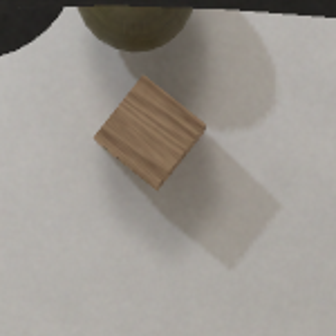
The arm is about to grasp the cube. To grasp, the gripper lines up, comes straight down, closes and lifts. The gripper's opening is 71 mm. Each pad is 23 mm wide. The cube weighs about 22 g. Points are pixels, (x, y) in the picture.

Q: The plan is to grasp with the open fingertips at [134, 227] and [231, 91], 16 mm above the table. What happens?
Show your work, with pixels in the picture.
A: Way in: clear.
The fingers overlap it by 17 mm from their tips.
Width at the pads: 33 mm
Once gripped, the pads press on it head-on.
Weight: about 22 g
Center of mass: [150, 134], 14 mm horizontally from the middle of where it's gripped
The pads can hold that.
Answer: It's held firmly, and lifts cleanly.
